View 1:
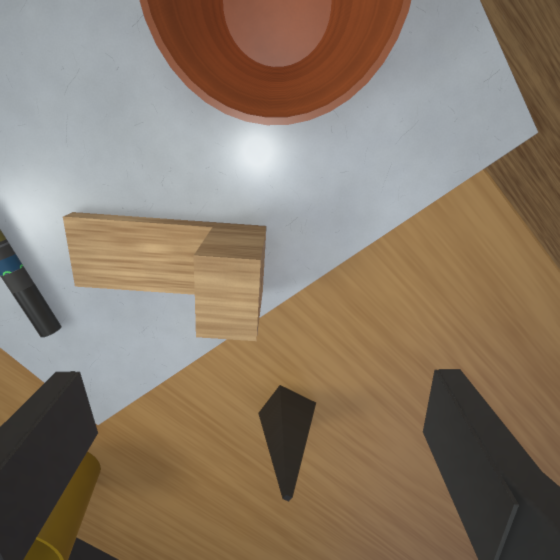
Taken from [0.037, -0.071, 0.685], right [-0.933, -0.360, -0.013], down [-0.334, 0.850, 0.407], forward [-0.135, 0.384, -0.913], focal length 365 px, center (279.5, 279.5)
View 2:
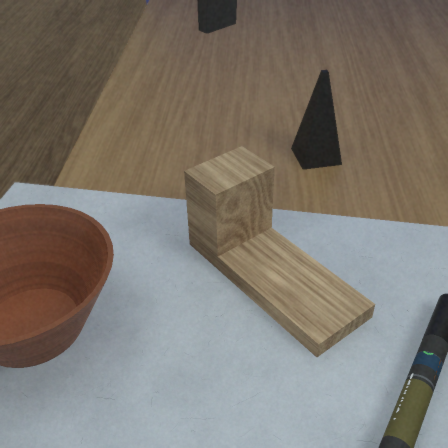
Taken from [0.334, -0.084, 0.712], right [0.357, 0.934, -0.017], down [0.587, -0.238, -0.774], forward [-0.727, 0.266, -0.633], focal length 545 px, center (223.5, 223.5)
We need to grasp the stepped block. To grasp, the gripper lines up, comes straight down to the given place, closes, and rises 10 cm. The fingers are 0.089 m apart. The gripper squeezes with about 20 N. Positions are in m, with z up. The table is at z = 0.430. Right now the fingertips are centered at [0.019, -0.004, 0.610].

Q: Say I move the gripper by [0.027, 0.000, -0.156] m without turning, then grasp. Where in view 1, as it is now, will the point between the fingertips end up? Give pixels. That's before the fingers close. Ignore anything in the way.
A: [234, 217]

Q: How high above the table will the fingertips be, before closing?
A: 0.024 m

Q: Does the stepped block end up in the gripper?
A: No.
